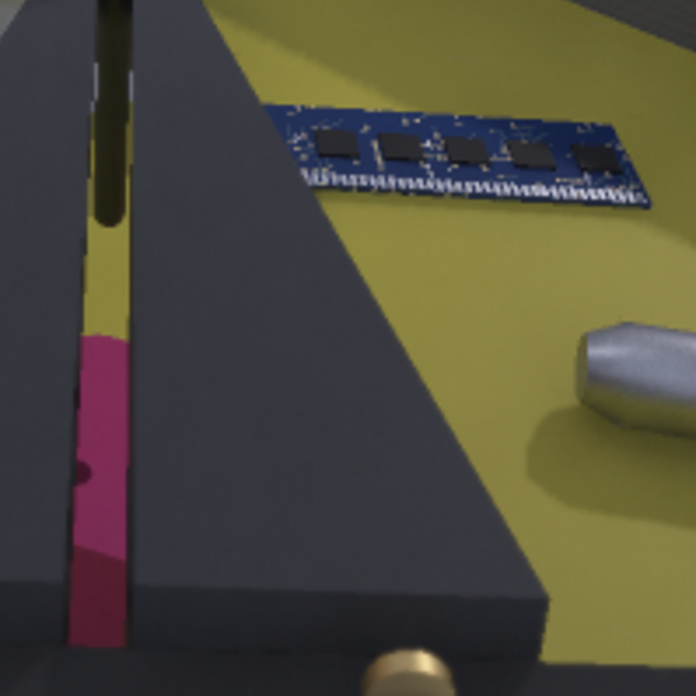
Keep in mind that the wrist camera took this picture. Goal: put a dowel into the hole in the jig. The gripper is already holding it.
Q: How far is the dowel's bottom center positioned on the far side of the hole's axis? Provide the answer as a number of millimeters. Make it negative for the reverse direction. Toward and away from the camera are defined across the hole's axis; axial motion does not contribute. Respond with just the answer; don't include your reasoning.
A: -2
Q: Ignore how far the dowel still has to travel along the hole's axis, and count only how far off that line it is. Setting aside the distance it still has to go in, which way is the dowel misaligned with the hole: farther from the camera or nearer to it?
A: Nearer
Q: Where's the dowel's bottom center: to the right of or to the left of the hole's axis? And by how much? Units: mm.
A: Right, 2 mm
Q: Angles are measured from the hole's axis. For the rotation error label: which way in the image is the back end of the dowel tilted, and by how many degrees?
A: Left, 2°
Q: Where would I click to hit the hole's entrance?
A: (75, 472)
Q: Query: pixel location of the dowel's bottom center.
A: (108, 224)
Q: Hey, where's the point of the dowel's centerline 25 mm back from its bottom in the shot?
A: (113, 48)
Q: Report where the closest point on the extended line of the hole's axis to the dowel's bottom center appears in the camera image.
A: (93, 214)
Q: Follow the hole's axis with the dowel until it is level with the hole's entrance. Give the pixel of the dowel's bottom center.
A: (88, 484)
